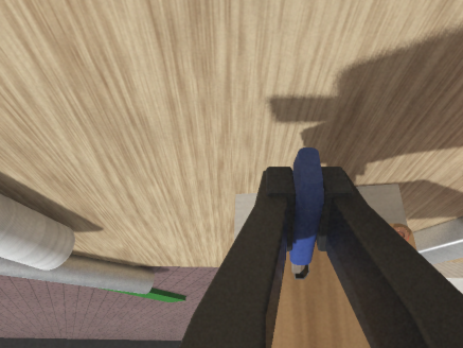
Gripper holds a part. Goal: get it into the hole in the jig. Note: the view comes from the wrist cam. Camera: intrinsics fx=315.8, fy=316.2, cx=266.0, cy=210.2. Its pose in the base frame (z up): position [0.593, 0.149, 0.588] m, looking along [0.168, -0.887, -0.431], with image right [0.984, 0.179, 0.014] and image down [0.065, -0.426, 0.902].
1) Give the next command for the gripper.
Swing the part's tail end 6° left and 15° toward the camera, pivoting on its tip. Move the part 1 mm right. Then push it straight in.
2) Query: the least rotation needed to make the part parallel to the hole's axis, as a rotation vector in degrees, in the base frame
[14, 4, 6]
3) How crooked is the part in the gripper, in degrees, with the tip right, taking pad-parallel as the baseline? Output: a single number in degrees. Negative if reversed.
0
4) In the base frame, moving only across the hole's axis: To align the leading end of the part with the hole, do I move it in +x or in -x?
+x
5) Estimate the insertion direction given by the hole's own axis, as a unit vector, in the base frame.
[0.28, -0.96, 0.00]
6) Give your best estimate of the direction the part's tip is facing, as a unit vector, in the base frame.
[0.17, -0.95, 0.25]
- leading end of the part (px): (297, 256)
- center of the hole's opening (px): (301, 259)
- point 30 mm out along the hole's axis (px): (300, 230)
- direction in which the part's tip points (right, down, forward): [0.00, 0.65, 0.76]
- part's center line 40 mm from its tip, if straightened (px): (294, 209)
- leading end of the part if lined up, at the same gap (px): (300, 255)
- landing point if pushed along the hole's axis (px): (297, 260)
